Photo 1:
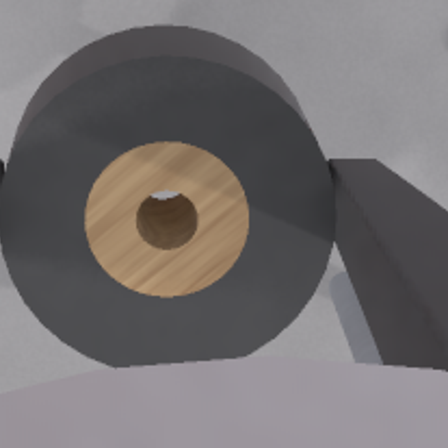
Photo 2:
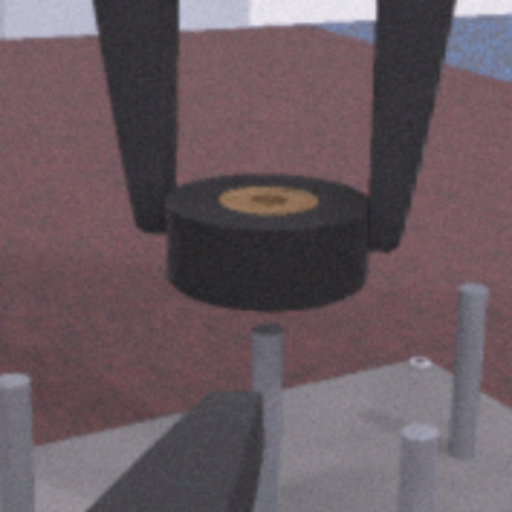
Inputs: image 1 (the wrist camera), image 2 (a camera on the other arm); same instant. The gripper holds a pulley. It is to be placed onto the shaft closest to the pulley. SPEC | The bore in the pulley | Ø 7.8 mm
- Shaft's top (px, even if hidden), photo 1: [166, 160]
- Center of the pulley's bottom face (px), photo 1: [163, 172]
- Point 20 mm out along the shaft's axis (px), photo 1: [170, 213]
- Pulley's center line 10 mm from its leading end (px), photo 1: [165, 199]
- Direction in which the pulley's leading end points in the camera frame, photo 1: [0.00, -0.21, 0.98]
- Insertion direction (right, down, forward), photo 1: [0.00, -0.21, 0.98]
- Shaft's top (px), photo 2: [267, 329]
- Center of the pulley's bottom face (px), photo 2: [267, 276]
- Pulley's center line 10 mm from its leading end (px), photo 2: [268, 231]
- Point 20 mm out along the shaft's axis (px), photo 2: [269, 239]
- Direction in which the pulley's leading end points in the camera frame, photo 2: [-0.04, 0.96, 0.29]
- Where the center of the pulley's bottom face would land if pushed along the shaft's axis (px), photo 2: [266, 325]
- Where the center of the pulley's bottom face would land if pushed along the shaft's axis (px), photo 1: [160, 145]
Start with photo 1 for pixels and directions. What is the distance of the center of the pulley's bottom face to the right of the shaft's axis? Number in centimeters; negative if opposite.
-0.06
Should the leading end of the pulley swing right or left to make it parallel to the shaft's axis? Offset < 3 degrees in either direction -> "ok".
ok
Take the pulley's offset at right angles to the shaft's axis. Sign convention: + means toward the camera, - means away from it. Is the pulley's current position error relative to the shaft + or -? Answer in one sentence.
The error is +.
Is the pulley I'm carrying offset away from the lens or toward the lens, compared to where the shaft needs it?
It's offset toward the lens.
